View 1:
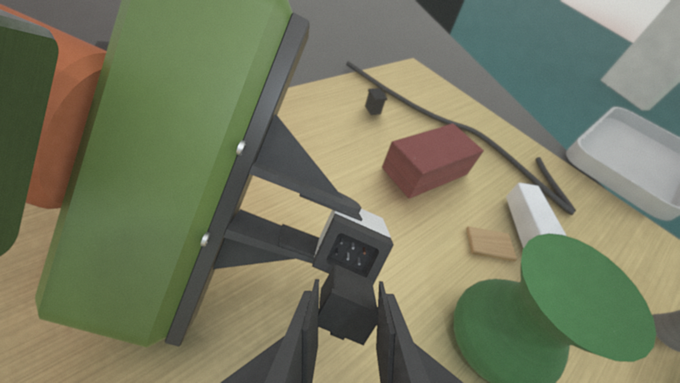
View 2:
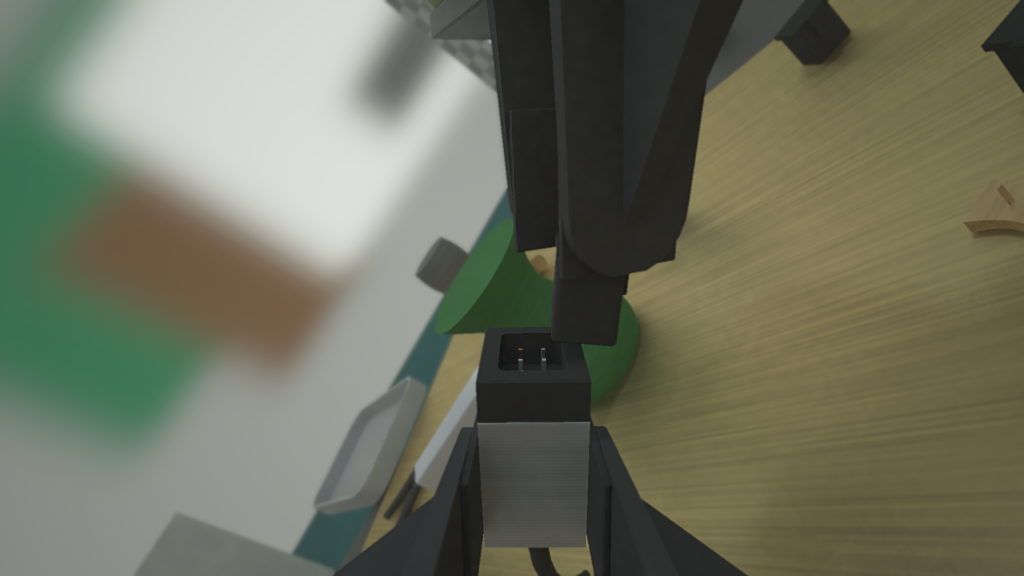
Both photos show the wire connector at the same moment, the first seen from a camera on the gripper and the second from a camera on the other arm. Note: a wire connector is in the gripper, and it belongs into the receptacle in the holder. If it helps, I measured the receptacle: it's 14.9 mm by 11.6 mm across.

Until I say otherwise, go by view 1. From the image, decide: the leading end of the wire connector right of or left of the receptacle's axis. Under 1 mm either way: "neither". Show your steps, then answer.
Leading end at [346, 285], receptacle at [352, 256]
Gap along the axis ≈ 2.9 mm
Pushed straight in, it lands at [346, 281]
Its miss has a component of 6.3 px left
Scale that way ≈ 3.02 px/mm
Offset = 6.3 / 3.02 = 2.1 mm
Answer: Left

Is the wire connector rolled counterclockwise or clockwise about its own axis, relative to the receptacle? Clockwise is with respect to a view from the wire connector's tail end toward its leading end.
Clockwise

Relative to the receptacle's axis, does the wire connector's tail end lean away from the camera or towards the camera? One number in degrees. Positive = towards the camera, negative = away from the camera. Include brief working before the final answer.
If it were straight, the wire connector would be seen about 27° from end-on
It's seen about 33° from end-on
Its tail end leans 33 - 27 = 6° away from the camera, so its leading end points towards the camera
Answer: -6

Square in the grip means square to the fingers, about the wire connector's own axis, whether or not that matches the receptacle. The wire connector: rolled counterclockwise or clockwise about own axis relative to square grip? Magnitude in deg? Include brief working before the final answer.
Across its leading end, its midline runs from [326, 276] to [365, 294]
Square in the fingers, that would run from [324, 285] to [368, 285]
So it's rolled about 26° clockwise
Answer: Clockwise, 26°

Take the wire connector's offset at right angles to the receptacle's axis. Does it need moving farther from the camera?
No.

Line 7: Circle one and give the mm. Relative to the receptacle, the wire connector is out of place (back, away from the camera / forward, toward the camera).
Back, away from the camera, 8.8 mm

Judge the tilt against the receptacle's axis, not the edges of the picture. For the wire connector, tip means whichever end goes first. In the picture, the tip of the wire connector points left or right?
left
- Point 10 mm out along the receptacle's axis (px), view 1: [353, 269]
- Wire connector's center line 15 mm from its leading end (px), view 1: [347, 315]
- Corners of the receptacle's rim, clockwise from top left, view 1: [339, 231], [380, 250], [365, 280], [324, 262]
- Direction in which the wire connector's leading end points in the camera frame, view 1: [-0.01, -0.28, 0.96]
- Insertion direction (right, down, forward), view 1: [0.02, -0.18, 0.98]
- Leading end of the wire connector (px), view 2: [581, 330]
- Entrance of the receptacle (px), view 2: [532, 350]
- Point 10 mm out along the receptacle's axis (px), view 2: [531, 297]
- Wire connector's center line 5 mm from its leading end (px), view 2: [583, 303]
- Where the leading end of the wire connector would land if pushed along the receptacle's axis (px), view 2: [580, 344]
